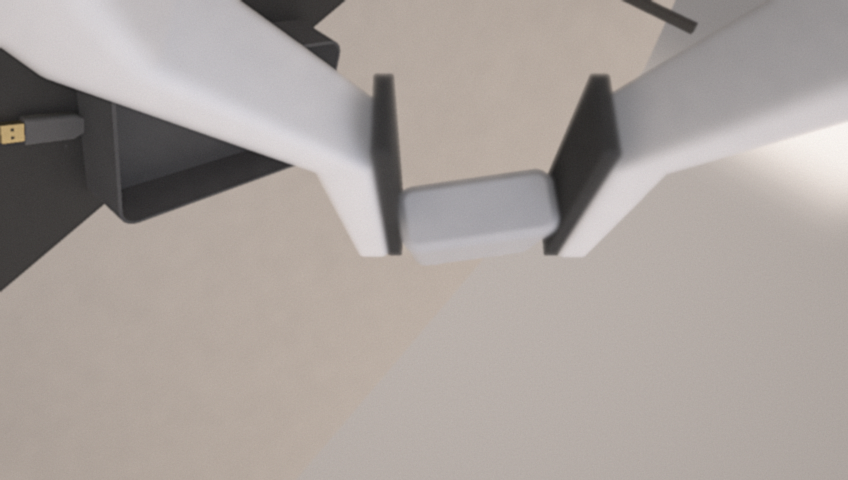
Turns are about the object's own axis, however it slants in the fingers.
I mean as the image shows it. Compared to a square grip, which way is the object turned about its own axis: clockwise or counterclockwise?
Counterclockwise
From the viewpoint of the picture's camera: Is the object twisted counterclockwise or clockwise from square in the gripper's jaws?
Counterclockwise
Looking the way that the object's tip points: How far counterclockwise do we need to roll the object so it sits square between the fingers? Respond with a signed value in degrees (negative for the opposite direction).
-7.9
